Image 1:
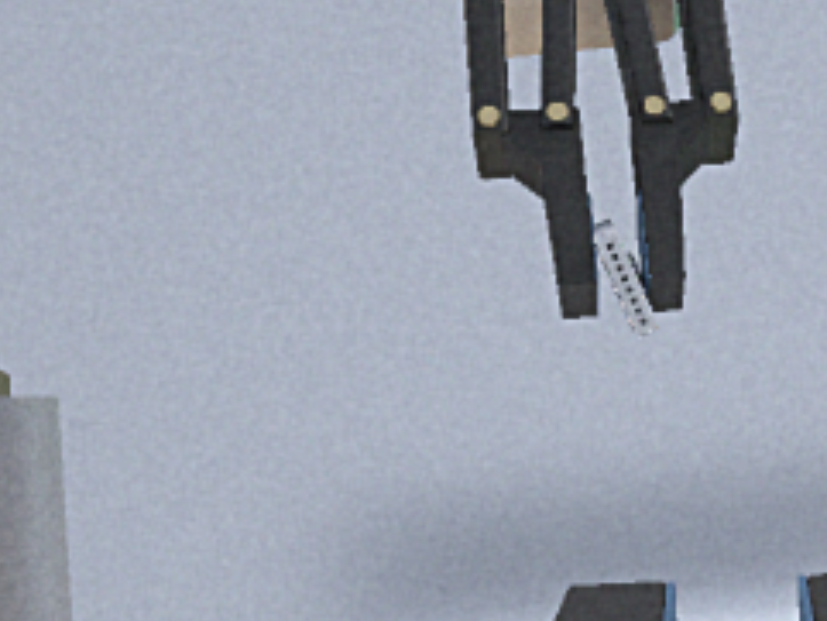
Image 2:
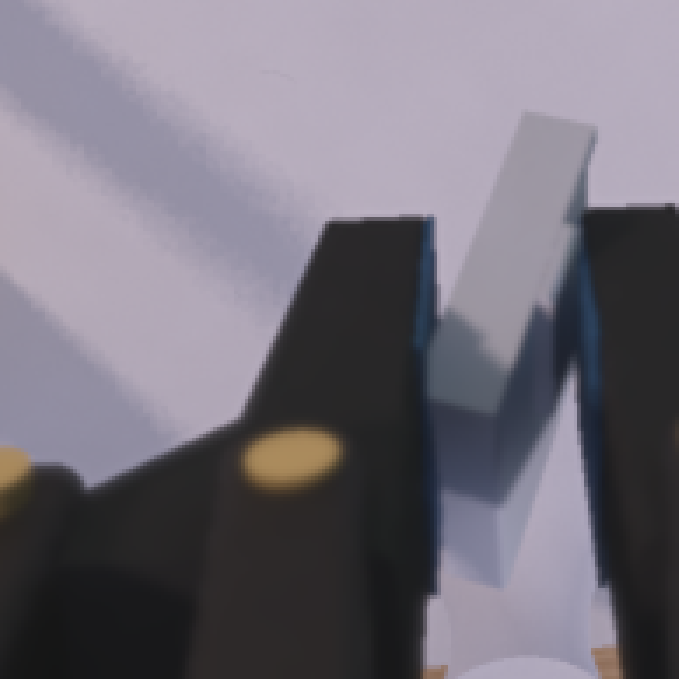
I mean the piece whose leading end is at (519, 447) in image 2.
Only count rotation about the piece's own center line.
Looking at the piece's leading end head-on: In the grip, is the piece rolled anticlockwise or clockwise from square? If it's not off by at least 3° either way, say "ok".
anticlockwise

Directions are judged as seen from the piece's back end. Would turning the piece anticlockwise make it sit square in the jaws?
yes

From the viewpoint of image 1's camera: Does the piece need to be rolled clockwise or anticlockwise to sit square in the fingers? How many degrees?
clockwise, 19°
